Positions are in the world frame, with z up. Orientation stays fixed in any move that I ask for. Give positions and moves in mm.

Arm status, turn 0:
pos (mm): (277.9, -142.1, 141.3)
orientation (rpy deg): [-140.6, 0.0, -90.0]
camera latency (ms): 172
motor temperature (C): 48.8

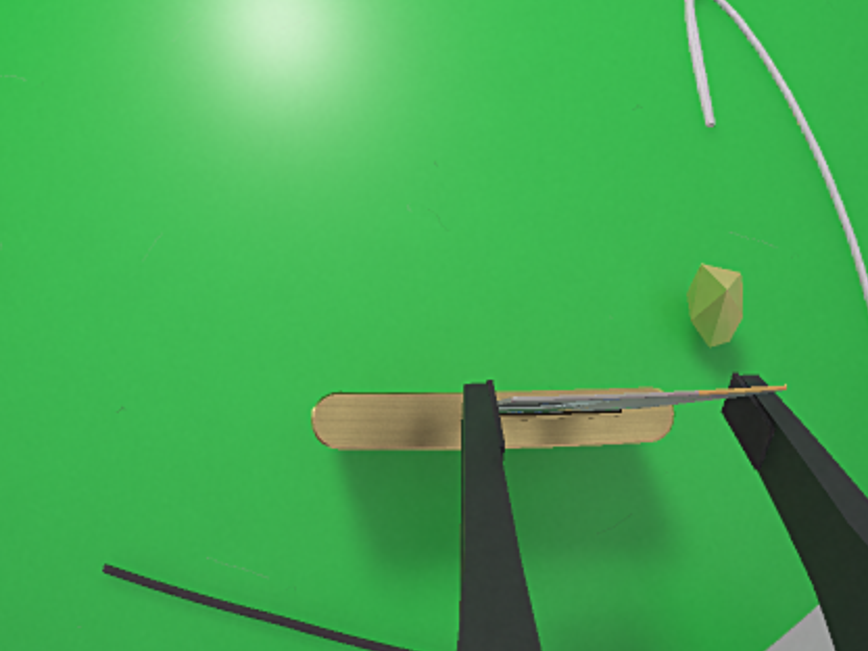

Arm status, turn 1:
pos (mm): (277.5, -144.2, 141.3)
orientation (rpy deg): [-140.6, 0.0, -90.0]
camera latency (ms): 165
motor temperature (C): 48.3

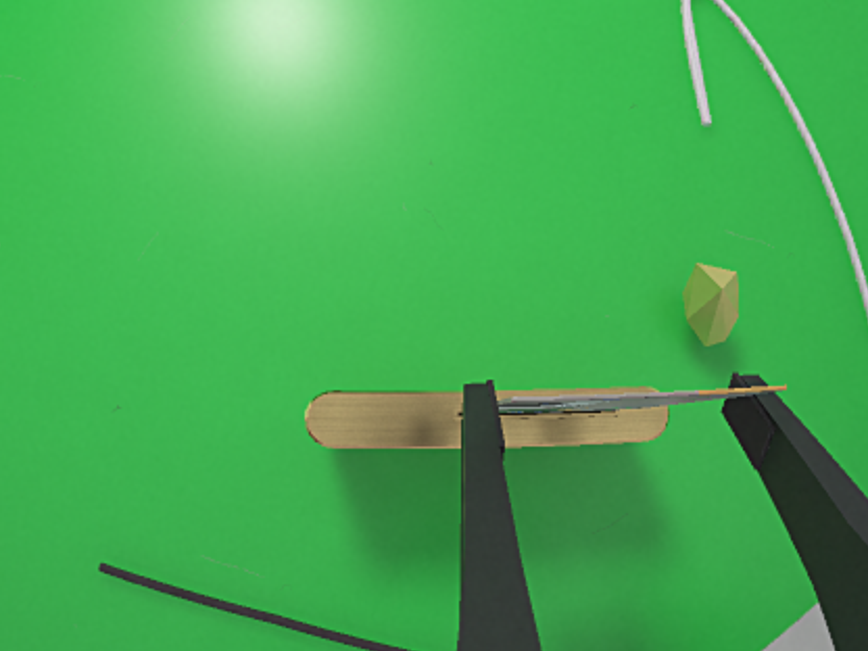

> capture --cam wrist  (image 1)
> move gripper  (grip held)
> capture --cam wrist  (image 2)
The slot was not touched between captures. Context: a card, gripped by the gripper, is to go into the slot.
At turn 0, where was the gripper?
(277.9, -142.1, 141.3)

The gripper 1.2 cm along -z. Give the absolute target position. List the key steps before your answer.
Now at (277.5, -144.2, 141.3)
Move by (0.0, 0.0, -12.0)
x: 277.5 + 0.0 = 277.5
y: -144.2 + 0.0 = -144.2
z: 141.3 - 12.0 = 129.3
Answer: (277.5, -144.2, 129.3)
